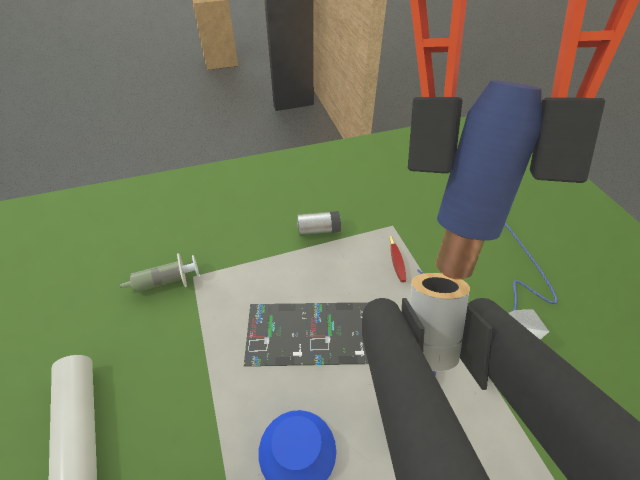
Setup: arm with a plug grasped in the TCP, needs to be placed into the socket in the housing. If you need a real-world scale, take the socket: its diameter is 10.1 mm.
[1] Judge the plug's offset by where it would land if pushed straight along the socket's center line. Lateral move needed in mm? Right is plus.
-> -2.7 mm
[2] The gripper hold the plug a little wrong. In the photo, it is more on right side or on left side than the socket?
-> Right side
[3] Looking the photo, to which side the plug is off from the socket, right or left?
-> Right
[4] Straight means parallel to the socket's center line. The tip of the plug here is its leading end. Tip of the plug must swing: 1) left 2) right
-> 2
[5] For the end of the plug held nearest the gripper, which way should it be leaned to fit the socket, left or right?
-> left
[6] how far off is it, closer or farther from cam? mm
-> closer, 5.0 mm
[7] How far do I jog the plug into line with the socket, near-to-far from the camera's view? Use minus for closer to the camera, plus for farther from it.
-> +5.0 mm
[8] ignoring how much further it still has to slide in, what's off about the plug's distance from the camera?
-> it's too close
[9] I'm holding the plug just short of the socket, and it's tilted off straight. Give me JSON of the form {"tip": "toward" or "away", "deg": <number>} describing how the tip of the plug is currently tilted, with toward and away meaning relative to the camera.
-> {"tip": "away", "deg": 6}
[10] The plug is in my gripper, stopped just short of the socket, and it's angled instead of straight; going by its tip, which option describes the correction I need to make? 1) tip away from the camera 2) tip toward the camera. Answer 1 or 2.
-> 2
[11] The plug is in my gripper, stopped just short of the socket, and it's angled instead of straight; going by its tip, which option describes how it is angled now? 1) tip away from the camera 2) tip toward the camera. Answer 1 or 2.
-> 1
